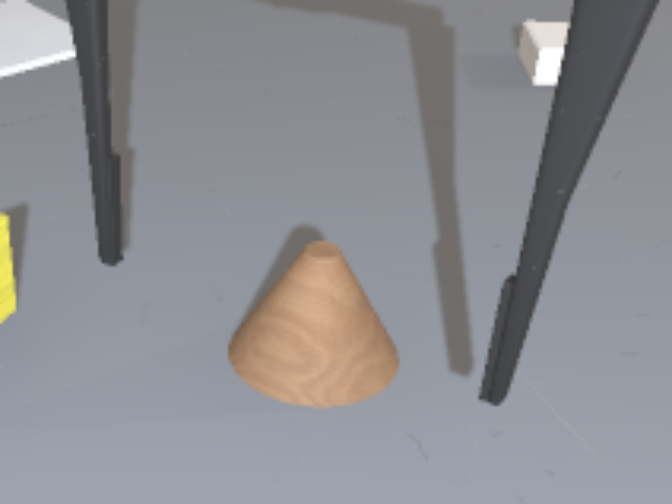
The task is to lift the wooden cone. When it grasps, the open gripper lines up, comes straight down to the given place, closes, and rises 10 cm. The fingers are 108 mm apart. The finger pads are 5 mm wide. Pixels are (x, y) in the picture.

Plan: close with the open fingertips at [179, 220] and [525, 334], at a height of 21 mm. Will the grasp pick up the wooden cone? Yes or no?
No
